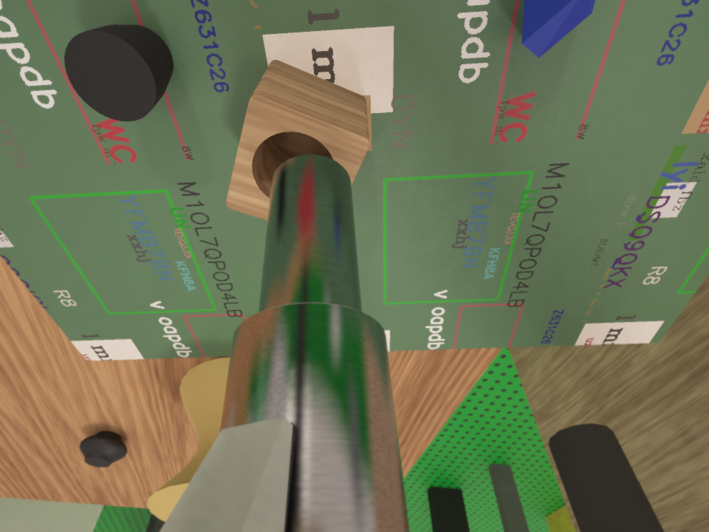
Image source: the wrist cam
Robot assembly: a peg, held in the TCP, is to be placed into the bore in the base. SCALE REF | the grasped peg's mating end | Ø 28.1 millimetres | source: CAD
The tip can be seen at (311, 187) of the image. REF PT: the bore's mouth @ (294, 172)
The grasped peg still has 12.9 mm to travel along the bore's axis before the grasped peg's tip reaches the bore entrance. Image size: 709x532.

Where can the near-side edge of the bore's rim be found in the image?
(300, 133)
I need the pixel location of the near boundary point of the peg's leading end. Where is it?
(319, 155)
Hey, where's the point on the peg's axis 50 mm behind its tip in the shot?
(310, 308)
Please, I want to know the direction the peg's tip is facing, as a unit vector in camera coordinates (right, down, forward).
[-0.05, -0.79, 0.61]
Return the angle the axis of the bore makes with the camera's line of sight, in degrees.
29°
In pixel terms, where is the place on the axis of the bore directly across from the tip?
(290, 189)
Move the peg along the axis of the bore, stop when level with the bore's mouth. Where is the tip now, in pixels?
(314, 169)
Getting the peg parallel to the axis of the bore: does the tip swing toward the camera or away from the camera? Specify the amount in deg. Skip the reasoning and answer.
away, 10°
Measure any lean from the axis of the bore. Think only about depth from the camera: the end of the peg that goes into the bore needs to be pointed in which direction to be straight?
Away from the camera
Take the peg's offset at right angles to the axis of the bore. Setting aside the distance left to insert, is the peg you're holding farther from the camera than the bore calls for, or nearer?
Nearer
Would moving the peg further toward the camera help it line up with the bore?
No
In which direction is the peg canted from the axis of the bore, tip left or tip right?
left
